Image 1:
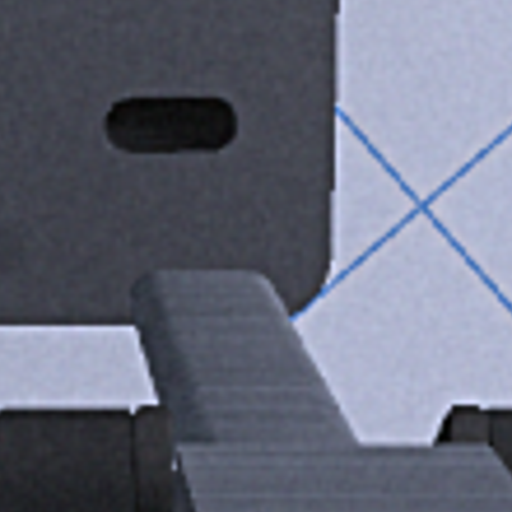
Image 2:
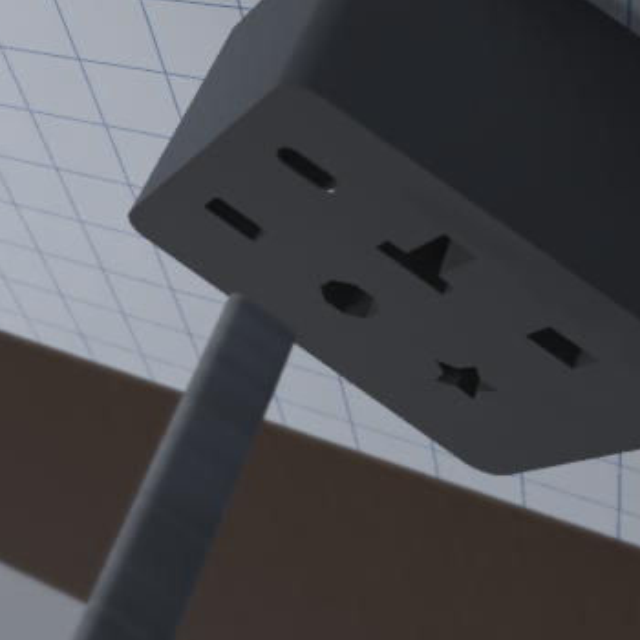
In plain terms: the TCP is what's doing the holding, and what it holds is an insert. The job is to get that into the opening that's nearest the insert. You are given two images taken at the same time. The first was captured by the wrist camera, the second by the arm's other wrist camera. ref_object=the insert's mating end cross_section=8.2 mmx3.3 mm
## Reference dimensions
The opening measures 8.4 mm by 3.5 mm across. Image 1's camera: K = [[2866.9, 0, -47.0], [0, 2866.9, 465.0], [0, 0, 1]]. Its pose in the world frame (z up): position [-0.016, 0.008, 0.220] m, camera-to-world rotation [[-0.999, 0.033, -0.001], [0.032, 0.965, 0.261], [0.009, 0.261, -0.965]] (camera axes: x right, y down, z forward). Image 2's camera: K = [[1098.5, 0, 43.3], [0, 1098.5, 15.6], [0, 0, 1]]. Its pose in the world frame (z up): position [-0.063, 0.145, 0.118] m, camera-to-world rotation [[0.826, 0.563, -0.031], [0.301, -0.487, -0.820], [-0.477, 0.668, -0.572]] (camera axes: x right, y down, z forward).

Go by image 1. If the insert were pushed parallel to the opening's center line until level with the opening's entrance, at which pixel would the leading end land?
(167, 223)

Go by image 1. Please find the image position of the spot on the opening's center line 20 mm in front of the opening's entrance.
(199, 177)

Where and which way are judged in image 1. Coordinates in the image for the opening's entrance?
(170, 125)

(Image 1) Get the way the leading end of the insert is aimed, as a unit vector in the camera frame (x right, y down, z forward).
[0.00, -0.25, 0.97]

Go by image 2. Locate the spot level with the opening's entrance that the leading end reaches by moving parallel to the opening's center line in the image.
(335, 150)

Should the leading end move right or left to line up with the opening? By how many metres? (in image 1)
0.0000 m

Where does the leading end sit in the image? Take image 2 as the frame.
(262, 316)

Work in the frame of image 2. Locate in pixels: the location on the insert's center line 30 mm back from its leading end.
(142, 594)

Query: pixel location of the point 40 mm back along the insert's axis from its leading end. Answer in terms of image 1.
(280, 483)

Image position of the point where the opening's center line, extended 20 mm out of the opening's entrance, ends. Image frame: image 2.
(246, 303)

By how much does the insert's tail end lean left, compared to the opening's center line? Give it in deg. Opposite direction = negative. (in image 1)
+1

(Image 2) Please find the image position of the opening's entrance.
(307, 169)

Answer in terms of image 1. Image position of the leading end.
(201, 299)

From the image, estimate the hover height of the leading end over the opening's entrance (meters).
0.0237 m

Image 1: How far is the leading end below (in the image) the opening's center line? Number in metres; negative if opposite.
+0.0063

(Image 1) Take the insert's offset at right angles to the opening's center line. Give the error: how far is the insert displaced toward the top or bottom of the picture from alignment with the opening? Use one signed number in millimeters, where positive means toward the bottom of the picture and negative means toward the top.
+6.3 mm
